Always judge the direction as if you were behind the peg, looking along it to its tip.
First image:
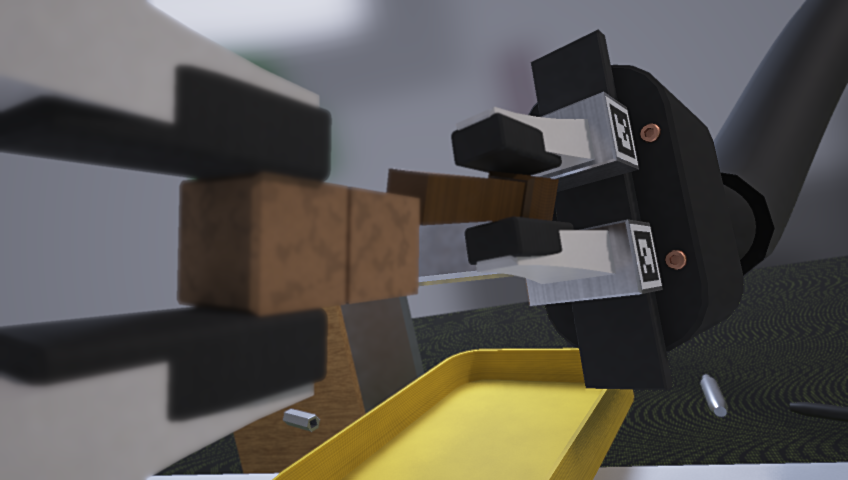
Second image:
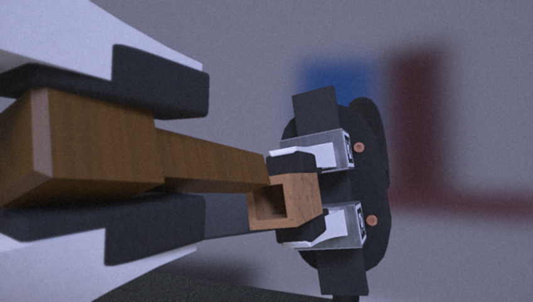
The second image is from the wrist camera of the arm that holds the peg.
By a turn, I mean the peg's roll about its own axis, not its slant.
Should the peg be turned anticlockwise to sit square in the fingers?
no
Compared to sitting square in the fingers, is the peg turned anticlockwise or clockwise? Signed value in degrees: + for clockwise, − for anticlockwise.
-21
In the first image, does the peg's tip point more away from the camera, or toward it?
toward
